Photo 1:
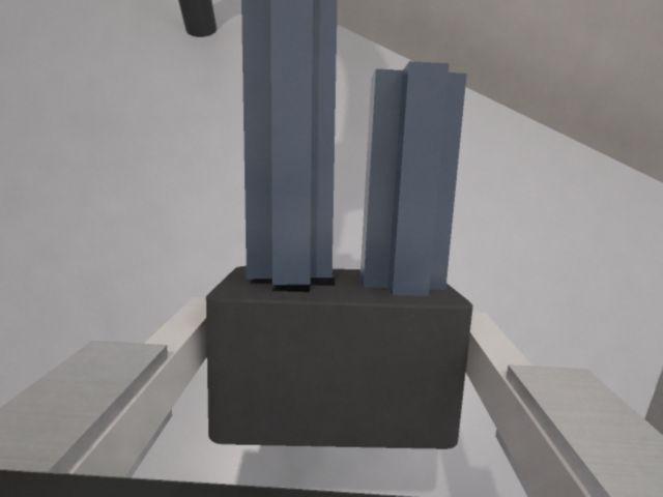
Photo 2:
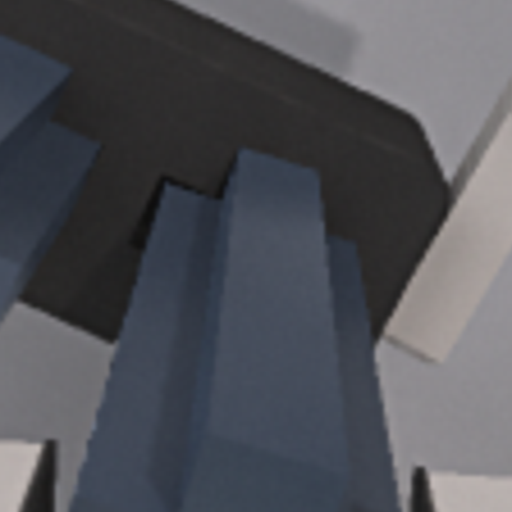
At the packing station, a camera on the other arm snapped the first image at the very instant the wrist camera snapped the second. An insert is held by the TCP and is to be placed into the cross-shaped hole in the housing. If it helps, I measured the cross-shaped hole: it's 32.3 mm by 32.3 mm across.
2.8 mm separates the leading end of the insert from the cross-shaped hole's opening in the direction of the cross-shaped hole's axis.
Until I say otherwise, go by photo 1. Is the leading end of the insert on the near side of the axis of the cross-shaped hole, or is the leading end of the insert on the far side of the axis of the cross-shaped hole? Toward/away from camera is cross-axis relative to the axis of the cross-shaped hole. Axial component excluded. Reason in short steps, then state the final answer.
Photo 1: tip at (289, 274), cross-shaped hole at (294, 280)
Photo 2: tip at (248, 250), cross-shaped hole at (233, 250)
Let g be the gap along the axis, d the offset away from photo 1's camera, and s the offset to the right in photo 1
s ≈ -2.0 mm
In photo 1 it looks 2.3 mm out along the axis: 0.97 g + 0.26 d = 2.3
In photo 2 it looks -0.5 mm out along the axis: 0.25 g + 0.95 d - 0.2 s = -0.5
Solving: g = 2.8 mm, d = -1.7 mm
Final answer: near side

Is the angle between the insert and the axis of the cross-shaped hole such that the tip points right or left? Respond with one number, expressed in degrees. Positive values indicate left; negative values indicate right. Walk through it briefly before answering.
Tip at (289, 274)
50 mm back along its center line: (289, 142)
If it were straight, that would be at (292, 142)
The difference has a component of 2.8 px left
At about 2.73 px/mm, that's 2.8 / 2.73 = 1.0 mm
Its tail end leans asin(1.0 / 50) = 1° that way, so its tip points right
Final answer: -1

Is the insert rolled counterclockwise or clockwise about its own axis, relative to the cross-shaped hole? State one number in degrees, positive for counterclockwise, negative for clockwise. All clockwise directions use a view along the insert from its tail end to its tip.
+8
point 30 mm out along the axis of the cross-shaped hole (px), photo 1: (296, 204)
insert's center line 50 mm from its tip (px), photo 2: (241, 350)
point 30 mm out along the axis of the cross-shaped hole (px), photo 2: (225, 300)
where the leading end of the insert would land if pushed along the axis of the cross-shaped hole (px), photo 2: (248, 246)
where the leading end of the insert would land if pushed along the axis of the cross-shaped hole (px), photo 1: (289, 281)

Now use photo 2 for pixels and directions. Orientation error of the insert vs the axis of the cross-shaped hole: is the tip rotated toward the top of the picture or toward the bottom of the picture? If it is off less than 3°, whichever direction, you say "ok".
ok

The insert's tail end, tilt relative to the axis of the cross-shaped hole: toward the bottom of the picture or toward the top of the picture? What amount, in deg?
down, 1°
